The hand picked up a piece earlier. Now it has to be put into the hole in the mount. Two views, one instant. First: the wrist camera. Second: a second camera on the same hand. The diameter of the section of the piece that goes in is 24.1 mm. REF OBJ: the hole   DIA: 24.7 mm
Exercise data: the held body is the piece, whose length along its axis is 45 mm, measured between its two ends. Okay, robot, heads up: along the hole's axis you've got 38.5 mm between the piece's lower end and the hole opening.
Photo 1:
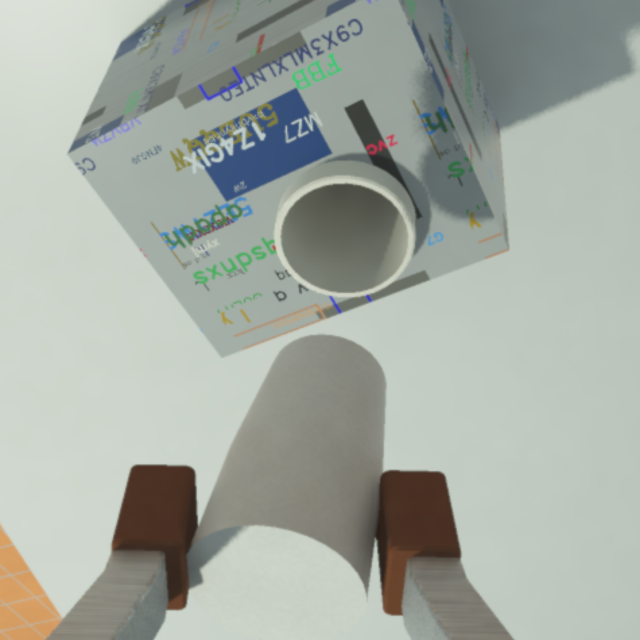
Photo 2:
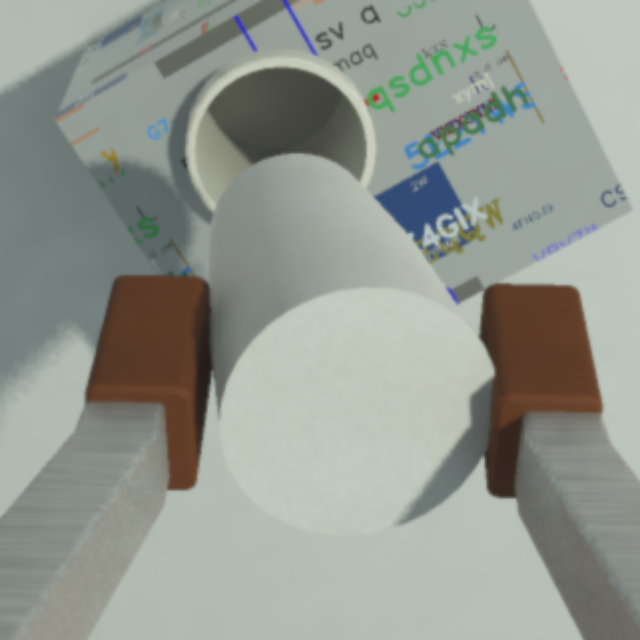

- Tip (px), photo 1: [328, 382]
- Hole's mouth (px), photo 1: [344, 241]
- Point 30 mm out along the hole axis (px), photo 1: [332, 342]
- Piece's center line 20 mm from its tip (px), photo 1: [306, 464]
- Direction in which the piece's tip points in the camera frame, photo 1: [0.20, -0.72, 0.67]
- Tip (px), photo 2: [293, 232]
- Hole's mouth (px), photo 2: [281, 151]
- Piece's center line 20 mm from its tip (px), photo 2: [319, 303]
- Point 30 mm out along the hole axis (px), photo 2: [289, 220]
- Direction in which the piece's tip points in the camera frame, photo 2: [-0.17, -0.43, 0.89]
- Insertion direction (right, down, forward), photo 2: [-0.08, -0.40, 0.92]
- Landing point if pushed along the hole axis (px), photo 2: [281, 142]
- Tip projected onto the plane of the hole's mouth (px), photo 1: [343, 247]
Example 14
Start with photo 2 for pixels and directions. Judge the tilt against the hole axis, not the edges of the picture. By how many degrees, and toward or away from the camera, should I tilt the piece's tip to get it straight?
3 degrees, away from the camera.
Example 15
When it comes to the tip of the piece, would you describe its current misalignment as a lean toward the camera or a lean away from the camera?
Toward
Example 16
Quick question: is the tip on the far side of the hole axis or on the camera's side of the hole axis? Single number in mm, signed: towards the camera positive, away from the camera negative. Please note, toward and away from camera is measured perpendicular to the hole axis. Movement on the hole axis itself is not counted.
1.4
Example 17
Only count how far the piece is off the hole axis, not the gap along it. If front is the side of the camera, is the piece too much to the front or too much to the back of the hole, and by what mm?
Too much to the front, 1.4 mm.
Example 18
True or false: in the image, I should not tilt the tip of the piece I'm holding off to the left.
True
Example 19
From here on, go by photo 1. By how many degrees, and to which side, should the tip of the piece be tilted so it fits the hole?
6° to the left
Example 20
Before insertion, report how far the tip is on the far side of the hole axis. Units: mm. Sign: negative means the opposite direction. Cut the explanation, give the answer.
1.4
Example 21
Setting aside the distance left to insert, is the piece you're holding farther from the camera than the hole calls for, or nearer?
Farther
